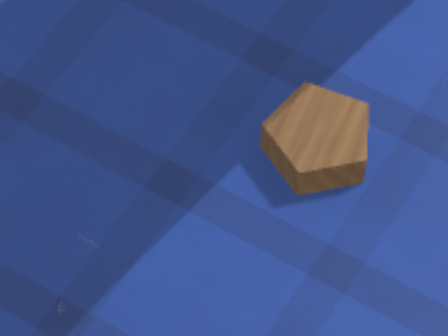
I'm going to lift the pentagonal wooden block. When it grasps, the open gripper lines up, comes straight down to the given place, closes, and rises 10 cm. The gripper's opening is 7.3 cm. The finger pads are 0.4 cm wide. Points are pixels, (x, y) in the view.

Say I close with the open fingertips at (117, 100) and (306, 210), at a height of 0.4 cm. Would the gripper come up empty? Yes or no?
Yes
